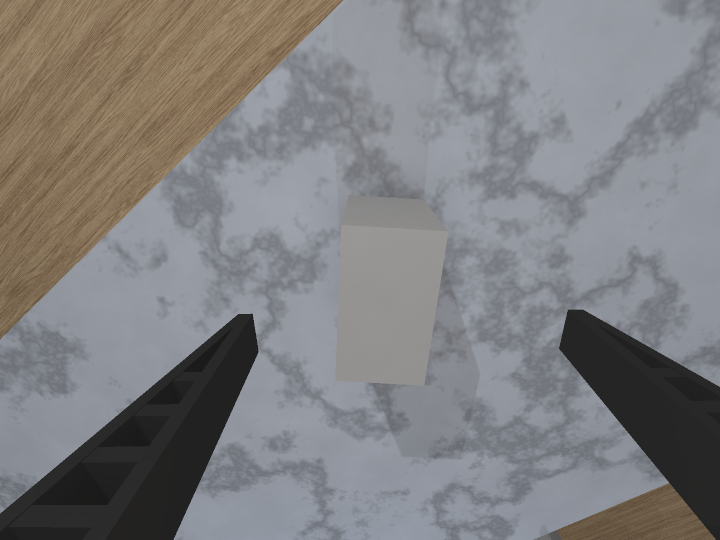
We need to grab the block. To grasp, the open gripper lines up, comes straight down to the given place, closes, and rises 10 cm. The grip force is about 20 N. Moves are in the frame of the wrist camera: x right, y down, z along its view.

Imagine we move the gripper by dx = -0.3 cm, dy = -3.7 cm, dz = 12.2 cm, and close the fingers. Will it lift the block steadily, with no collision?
Yes
